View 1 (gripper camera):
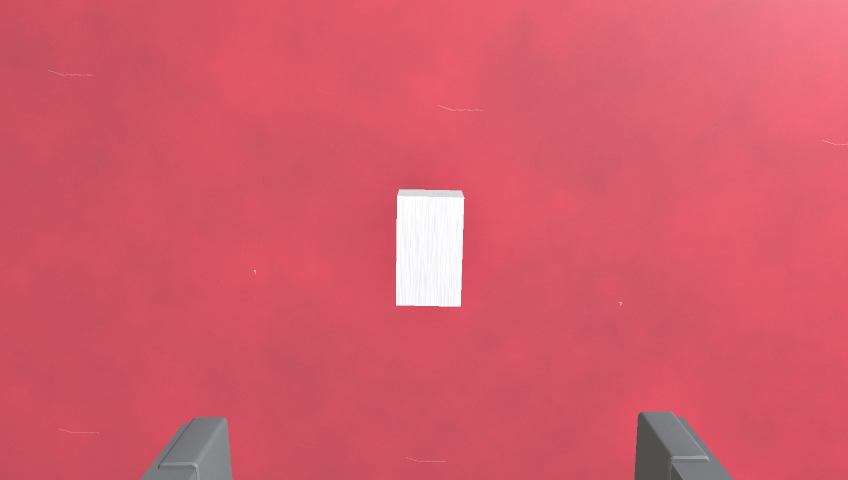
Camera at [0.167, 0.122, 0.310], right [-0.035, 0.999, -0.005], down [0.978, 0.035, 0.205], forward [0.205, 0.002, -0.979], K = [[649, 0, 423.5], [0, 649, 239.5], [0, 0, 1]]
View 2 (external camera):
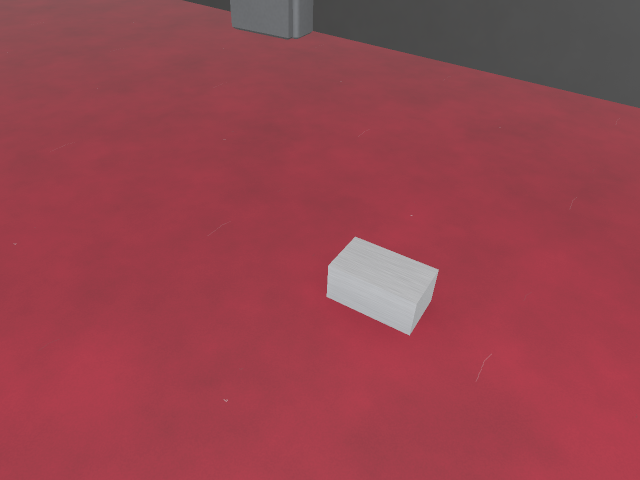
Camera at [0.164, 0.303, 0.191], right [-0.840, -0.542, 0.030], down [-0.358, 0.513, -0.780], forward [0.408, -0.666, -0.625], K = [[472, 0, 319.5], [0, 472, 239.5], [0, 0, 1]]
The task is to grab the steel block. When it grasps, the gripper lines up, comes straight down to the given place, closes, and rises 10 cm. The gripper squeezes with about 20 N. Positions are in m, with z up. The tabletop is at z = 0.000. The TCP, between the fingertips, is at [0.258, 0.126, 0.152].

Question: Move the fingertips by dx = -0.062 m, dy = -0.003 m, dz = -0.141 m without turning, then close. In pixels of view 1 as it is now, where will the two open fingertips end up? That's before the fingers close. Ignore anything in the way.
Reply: [312, 170] and [546, 167]

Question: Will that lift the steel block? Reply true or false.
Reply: false

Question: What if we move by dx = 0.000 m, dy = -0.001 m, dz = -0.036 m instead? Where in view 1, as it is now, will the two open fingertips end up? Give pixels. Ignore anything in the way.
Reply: [260, 396] and [596, 391]

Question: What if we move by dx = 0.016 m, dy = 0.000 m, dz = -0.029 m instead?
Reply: [259, 452] and [601, 447]

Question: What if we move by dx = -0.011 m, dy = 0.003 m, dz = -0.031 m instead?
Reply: [268, 370] and [617, 365]
